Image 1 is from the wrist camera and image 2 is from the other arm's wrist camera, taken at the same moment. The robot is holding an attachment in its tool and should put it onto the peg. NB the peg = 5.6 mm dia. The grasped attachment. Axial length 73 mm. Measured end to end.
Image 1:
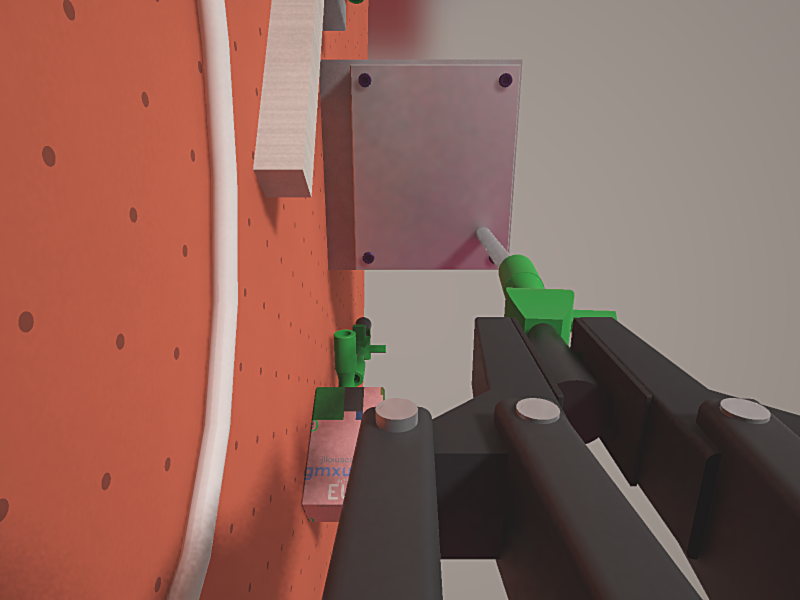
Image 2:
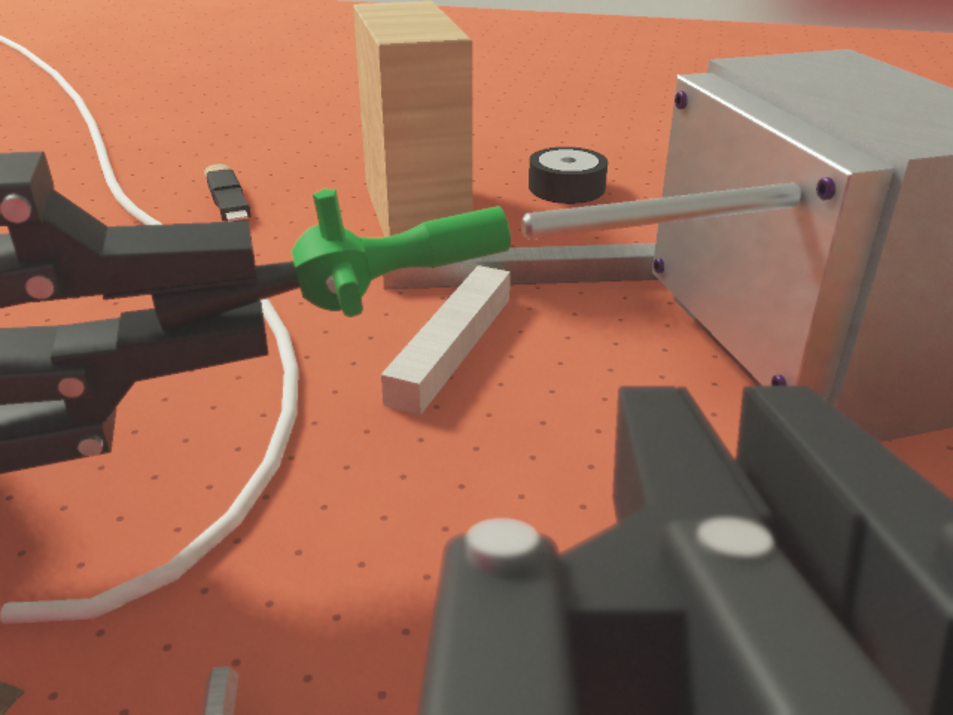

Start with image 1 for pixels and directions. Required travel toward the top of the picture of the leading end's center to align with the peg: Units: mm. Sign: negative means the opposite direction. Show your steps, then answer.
Leading end at (516, 271), peg at (518, 279)
Gap along the axis ≈ 3.3 mm
Pushed straight on, it lands at (513, 268)
Its miss has a component of 11.6 px toward the top of the picture
Scale that way ≈ 3.38 px/mm
Offset = 11.6 / 3.38 = 3.4 mm
Answer: -3.4
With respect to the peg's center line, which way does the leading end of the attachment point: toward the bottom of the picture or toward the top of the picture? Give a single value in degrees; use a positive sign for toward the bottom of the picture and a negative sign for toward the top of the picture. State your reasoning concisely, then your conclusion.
Leading end at (516, 271)
50 mm back along its center line: (546, 346)
If it were straight, that would be at (573, 343)
The difference has a component of 4.0 px toward the bottom of the picture
At about 4.93 px/mm, that's 4.0 / 4.93 = 0.8 mm
Its tail end leans asin(0.8 / 50) = 1° that way, so its leading end points toward the top of the picture
Answer: -1
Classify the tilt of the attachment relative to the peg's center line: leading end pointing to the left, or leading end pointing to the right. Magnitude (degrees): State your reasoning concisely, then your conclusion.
Leading end at (516, 271)
50 mm back along its center line: (546, 346)
If it were straight, that would be at (573, 343)
The difference has a component of 26.0 px to the left
At about 5.33 px/mm, that's 26.0 / 5.33 = 4.9 mm
Its tail end leans asin(4.9 / 50) = 6° that way, so its leading end points to the right
Answer: 6° right
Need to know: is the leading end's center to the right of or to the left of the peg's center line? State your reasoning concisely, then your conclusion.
Leading end at (516, 271), peg at (518, 279)
Gap along the axis ≈ 3.3 mm
Pushed straight on, it lands at (513, 268)
Its miss has a component of 5.1 px to the left
Scale that way ≈ 3.5 px/mm
Offset = 5.1 / 3.5 = 1.5 mm
Answer: left
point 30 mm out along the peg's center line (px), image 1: (546, 316)
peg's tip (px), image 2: (523, 227)
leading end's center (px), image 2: (503, 228)
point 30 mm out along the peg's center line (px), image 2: (385, 243)
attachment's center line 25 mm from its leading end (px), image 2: (392, 253)
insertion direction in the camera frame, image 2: [0.96, -0.15, 0.23]
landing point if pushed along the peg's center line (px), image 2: (518, 226)
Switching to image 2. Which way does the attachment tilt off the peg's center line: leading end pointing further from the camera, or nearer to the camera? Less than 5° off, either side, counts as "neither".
neither
